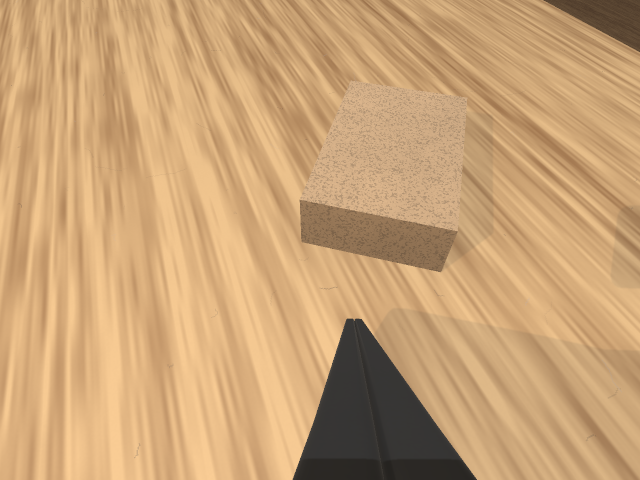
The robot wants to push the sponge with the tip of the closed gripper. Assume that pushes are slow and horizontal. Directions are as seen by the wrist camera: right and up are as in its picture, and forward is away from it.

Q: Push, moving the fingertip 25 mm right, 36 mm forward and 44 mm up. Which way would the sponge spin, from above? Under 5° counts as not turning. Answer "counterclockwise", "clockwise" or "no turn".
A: counterclockwise

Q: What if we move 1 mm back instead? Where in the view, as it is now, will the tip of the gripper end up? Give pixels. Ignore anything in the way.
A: (353, 334)

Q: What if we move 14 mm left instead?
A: (311, 334)

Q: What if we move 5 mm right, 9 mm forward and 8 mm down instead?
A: (364, 349)
